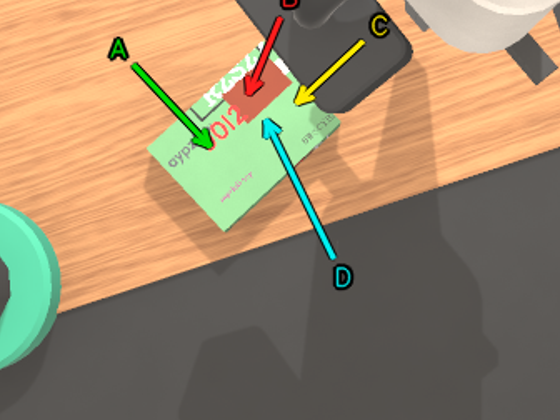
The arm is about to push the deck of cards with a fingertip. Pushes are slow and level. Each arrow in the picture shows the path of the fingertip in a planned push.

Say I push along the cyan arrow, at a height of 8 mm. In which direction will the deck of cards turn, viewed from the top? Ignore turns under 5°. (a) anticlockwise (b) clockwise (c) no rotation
a
